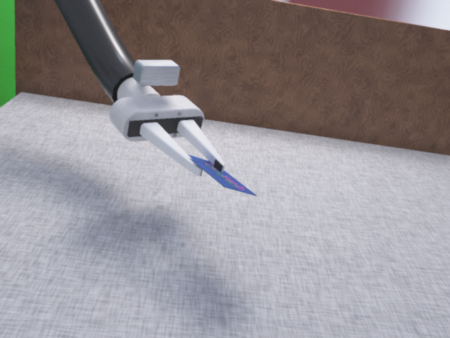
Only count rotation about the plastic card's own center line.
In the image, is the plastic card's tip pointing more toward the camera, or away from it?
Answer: Toward

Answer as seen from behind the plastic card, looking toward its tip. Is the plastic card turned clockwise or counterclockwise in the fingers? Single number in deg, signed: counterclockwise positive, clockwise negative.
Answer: +21
